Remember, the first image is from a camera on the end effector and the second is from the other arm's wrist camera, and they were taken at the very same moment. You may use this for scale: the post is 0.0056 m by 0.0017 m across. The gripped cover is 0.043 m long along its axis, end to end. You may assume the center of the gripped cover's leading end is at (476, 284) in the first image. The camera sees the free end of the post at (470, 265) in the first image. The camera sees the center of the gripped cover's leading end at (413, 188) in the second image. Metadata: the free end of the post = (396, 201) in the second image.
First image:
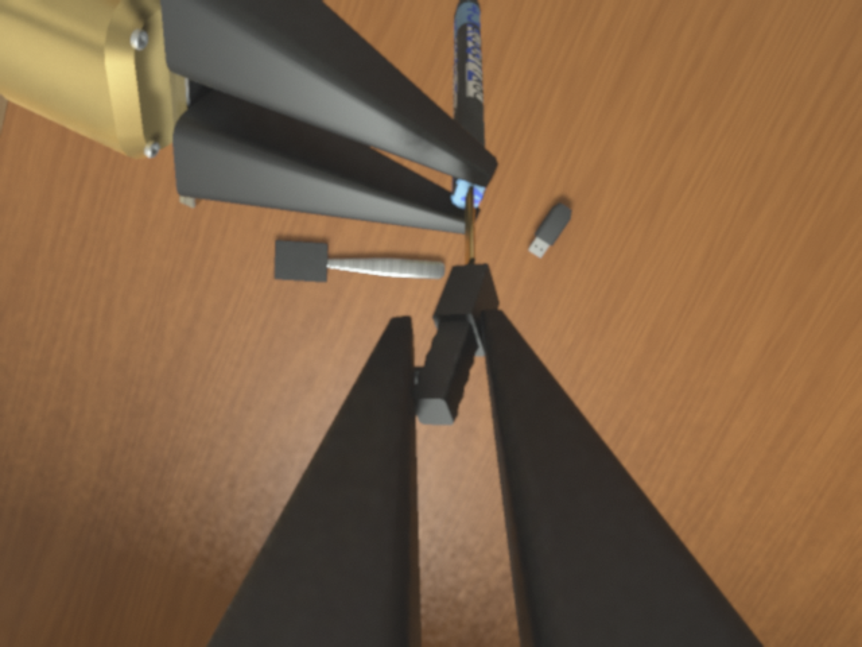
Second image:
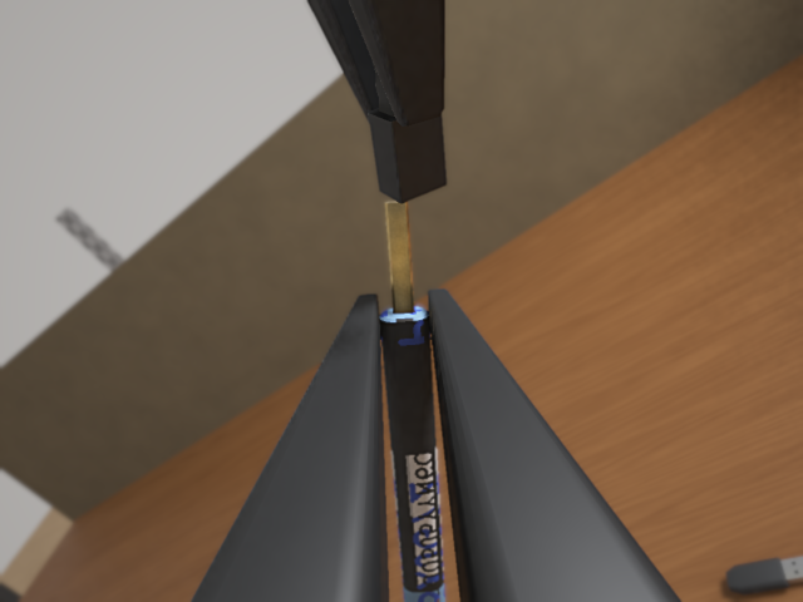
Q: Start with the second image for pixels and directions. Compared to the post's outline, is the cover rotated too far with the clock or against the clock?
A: against
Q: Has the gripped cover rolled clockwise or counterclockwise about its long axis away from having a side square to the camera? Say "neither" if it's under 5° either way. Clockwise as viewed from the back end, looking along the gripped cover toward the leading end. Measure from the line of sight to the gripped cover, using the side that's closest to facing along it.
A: counterclockwise
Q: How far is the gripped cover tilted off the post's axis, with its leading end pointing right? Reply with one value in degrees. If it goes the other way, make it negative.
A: 3
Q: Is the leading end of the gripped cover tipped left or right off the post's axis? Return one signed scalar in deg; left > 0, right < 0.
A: -3
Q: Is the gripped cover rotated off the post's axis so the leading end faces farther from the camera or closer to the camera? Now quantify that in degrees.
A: 15° farther
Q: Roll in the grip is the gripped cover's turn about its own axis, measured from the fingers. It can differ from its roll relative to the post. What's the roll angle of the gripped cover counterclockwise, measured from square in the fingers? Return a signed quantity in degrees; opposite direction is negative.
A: 13
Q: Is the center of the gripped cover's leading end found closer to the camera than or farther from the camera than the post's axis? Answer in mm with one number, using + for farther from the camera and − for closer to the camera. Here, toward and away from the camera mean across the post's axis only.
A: 3
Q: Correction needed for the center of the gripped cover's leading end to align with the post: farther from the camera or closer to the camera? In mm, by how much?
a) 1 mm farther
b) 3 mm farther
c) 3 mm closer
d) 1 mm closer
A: c
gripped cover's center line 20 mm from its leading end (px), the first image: (457, 337)
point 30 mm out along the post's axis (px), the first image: (471, 360)
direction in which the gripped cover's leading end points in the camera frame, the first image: [0.27, -0.67, 0.69]
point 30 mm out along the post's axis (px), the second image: (386, 65)
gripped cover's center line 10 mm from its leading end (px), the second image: (408, 149)
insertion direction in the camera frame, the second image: [0.07, 0.94, 0.35]
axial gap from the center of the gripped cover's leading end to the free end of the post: 2 mm
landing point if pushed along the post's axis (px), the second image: (413, 198)
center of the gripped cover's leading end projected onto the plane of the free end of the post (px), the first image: (476, 278)
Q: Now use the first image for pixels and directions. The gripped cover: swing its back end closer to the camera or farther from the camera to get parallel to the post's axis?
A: farther
